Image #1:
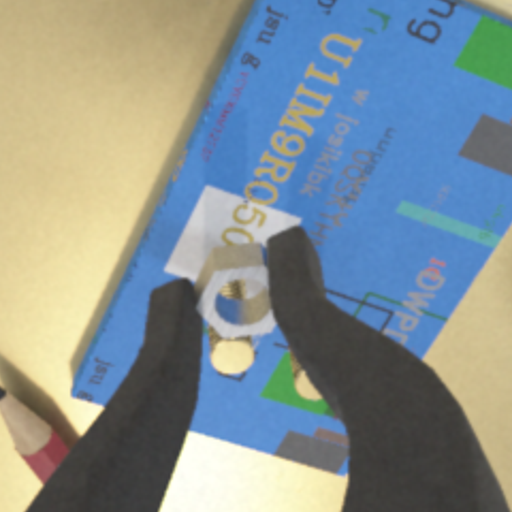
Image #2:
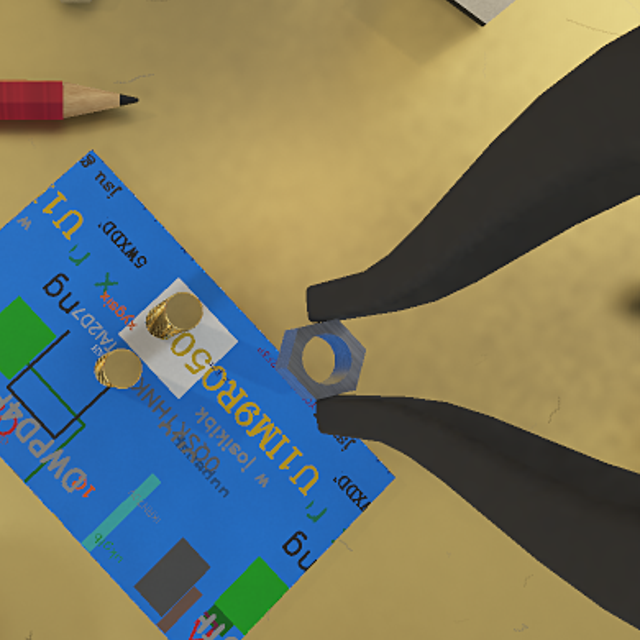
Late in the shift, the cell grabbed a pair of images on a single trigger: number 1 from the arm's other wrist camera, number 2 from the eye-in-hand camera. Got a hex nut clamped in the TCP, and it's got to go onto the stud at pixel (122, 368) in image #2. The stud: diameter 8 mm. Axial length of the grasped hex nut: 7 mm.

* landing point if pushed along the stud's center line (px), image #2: (293, 361)
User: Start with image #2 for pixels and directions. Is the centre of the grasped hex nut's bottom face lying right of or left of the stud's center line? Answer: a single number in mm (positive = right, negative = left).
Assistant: 34
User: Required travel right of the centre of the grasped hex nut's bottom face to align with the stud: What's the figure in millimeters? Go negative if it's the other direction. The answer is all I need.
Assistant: -34
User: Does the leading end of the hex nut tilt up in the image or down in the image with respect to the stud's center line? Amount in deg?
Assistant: 0°
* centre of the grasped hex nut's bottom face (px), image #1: (240, 276)
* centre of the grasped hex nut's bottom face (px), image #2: (311, 359)
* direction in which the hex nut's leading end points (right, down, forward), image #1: [-0.07, -0.49, 0.87]
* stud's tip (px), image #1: (316, 384)
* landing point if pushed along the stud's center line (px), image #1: (236, 243)
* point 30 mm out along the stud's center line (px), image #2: (143, 366)
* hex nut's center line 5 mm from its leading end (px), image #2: (322, 359)
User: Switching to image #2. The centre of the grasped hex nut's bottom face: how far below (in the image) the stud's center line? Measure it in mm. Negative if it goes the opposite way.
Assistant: -2
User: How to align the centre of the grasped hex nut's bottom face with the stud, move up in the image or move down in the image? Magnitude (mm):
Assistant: 2 mm down
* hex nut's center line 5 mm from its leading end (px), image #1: (242, 295)
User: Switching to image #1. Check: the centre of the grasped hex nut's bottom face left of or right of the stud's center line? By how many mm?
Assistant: 10 mm left
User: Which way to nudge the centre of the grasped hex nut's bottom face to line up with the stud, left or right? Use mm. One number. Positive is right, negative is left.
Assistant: 10
